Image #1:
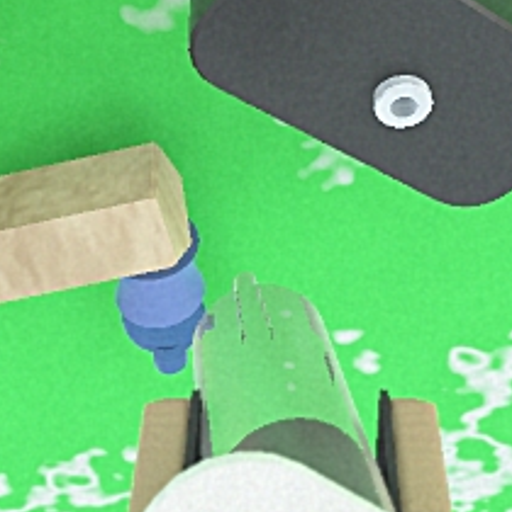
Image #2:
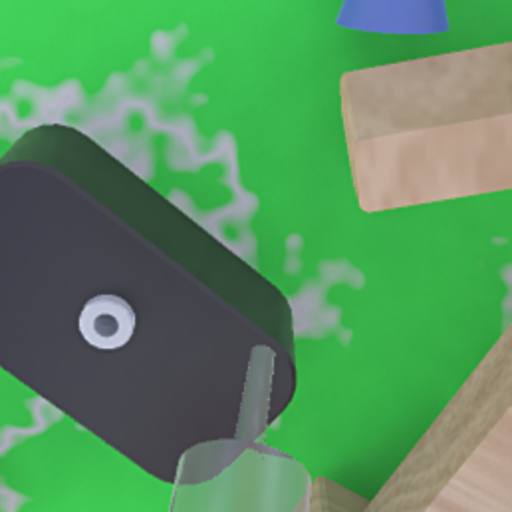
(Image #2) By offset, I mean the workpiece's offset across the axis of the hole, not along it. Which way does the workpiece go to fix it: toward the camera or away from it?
Away from the camera, 14.3 mm.
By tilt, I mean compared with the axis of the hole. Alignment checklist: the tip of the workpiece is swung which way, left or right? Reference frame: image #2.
right
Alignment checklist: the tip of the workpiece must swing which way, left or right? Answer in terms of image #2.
left
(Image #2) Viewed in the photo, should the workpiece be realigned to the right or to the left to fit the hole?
Left
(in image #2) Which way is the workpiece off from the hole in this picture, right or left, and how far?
Right, 26.9 mm
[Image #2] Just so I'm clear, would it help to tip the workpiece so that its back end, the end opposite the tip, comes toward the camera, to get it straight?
Yes
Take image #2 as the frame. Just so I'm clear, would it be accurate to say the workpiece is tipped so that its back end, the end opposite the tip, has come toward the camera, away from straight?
No
